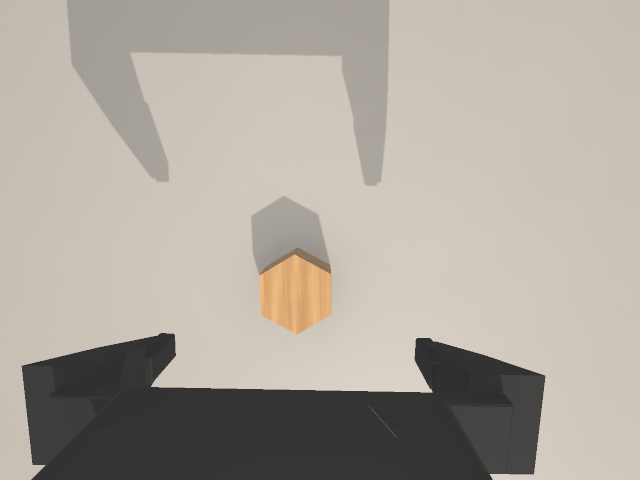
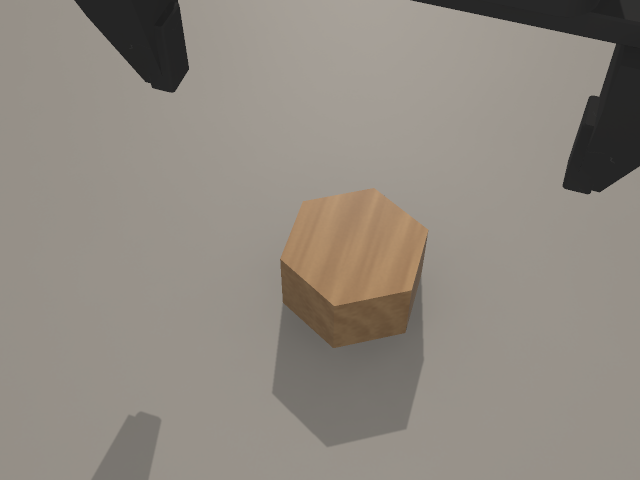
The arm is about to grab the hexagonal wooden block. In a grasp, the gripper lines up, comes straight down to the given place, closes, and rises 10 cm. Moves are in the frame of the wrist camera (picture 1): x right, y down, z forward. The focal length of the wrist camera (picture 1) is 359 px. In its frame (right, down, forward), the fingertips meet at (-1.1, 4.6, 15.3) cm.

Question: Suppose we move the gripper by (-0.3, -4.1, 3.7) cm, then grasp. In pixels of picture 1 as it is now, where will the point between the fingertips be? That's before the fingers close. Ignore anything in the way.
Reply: (294, 249)

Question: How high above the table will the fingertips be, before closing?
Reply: 1.3 cm

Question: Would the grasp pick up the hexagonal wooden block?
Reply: No.
